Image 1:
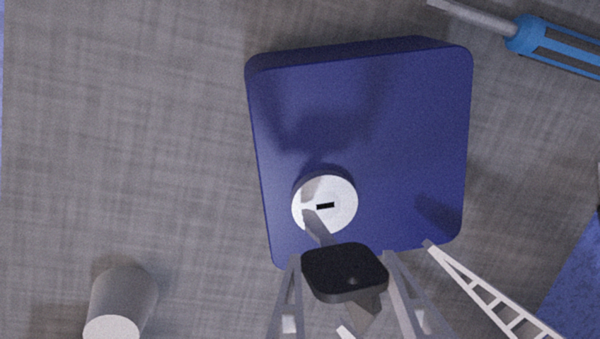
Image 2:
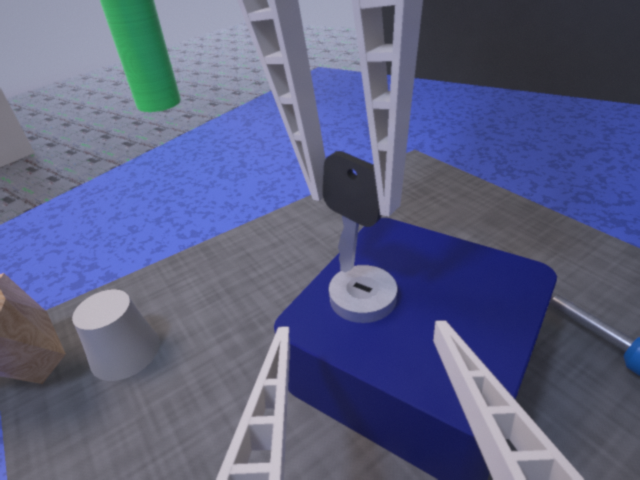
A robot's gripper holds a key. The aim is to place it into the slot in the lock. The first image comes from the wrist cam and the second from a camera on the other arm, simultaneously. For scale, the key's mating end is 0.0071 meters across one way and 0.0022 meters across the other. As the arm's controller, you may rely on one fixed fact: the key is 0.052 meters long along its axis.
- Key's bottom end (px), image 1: [303, 211]

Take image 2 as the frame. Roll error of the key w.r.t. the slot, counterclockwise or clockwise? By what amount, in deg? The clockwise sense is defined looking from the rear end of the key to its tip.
Clockwise, 4°
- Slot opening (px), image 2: [362, 287]
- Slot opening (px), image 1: [325, 205]
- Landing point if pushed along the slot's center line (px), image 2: [344, 277]
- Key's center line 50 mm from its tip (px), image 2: [355, 164]
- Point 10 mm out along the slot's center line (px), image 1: [330, 218]
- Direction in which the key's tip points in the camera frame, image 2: [-0.04, 0.74, 0.67]

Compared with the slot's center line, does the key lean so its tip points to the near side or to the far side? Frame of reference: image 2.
Far side

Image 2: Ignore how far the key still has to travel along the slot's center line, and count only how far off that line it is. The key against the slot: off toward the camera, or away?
away

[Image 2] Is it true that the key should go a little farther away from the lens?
No
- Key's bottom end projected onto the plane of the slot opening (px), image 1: [302, 206]
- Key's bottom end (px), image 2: [344, 269]
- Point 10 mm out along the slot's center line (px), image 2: [362, 268]

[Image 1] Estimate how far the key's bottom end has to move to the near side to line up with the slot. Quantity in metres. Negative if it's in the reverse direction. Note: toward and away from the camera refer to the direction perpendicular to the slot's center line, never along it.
-0.0038

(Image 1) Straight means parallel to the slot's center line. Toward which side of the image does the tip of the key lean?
Left

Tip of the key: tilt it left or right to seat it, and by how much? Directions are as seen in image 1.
Right by 8°
